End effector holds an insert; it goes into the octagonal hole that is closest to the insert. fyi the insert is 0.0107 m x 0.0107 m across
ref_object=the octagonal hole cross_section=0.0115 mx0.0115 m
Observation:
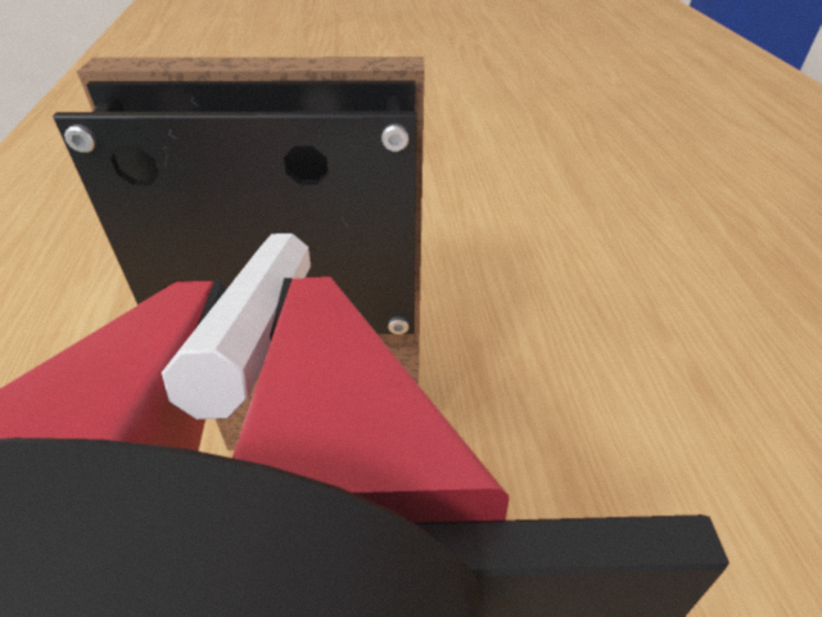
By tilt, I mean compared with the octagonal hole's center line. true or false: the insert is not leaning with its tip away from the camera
false
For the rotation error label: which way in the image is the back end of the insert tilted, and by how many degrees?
Left, 6.5°
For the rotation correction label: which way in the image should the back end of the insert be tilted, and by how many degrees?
Right, 6.5°
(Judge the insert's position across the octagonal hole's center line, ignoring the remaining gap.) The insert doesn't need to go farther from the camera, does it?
No, it doesn't.
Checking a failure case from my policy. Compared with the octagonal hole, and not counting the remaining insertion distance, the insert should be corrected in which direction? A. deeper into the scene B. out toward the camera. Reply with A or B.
B
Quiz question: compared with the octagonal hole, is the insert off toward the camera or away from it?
Away from it
